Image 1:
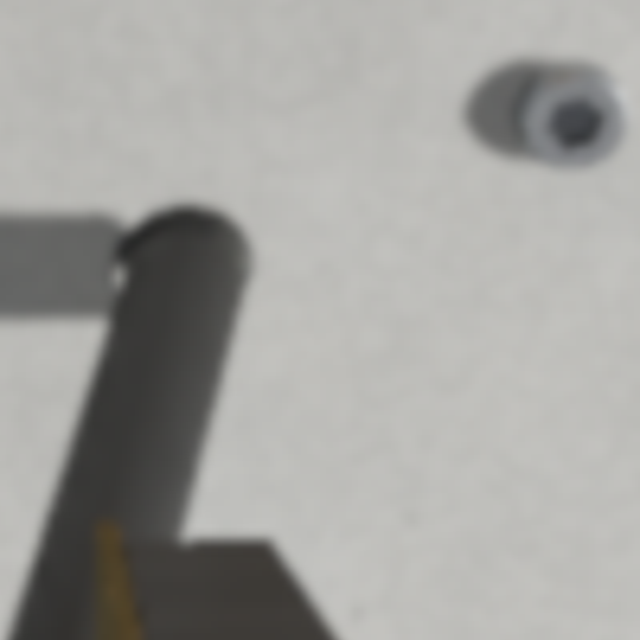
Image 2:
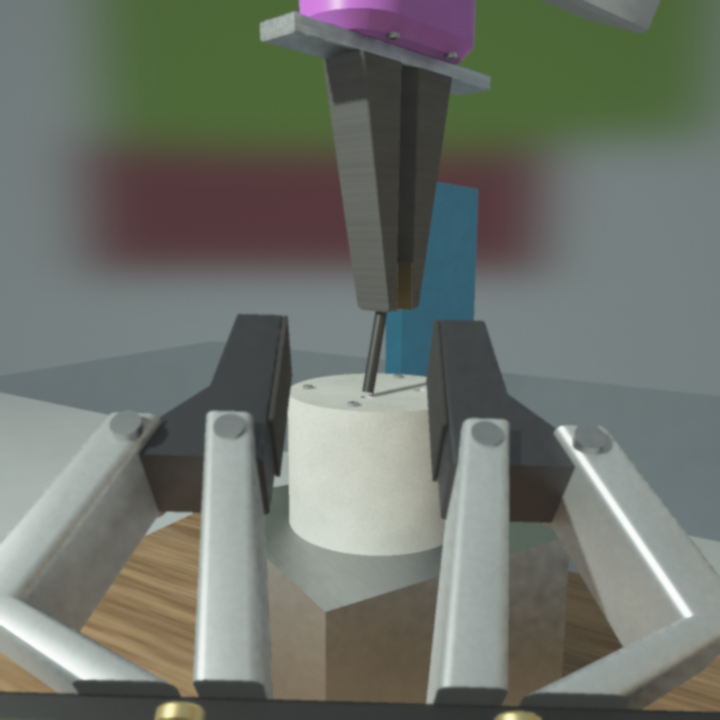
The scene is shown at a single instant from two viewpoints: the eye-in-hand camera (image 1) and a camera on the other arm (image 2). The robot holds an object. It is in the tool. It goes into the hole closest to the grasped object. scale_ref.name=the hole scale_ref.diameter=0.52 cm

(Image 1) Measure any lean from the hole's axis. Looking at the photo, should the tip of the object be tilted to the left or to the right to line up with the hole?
To the left.
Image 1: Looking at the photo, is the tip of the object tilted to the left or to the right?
To the right.
